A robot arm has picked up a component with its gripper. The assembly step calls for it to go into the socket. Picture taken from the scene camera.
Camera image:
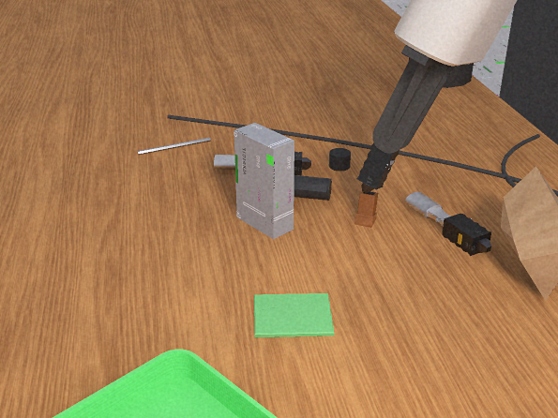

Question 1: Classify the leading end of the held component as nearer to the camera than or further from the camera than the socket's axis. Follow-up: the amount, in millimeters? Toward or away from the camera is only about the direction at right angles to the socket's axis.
Can't tell exactly from this view: somewhere between 6.0 mm nearer and 8.0 mm further. A closer look or another angle would help.
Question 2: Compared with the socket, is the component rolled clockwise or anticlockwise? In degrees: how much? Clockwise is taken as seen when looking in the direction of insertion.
Hard to tell from this view: somewhere between 20° clockwise and 24° anticlockwise. I'd look again from closer, or from another side.
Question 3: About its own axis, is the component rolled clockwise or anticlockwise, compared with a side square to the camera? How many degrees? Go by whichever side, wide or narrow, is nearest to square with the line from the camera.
Unclear from this view: probably between 44° clockwise and 1° clockwise. A closer look or another angle would help.
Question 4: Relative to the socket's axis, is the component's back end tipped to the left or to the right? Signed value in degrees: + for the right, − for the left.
17
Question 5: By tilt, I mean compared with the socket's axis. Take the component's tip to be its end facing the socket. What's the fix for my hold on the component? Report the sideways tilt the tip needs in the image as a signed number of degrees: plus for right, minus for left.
17°
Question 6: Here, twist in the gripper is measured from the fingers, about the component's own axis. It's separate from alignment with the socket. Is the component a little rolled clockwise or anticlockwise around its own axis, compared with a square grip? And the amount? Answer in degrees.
Can't tell exactly from this view: somewhere between 9° clockwise and 35° anticlockwise. A closer look or another angle would help.
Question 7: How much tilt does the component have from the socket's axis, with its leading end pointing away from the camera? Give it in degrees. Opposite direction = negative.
3
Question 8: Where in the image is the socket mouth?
(369, 192)
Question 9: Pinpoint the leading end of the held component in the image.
(365, 192)
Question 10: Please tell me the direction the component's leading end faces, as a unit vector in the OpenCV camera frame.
[-0.36, 0.86, 0.35]
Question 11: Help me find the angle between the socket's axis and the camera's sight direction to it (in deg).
76°
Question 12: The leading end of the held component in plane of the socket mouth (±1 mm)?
Yes
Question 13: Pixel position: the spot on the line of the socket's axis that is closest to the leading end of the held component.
(369, 191)
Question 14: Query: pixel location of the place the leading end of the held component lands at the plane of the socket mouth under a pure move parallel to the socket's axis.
(365, 193)
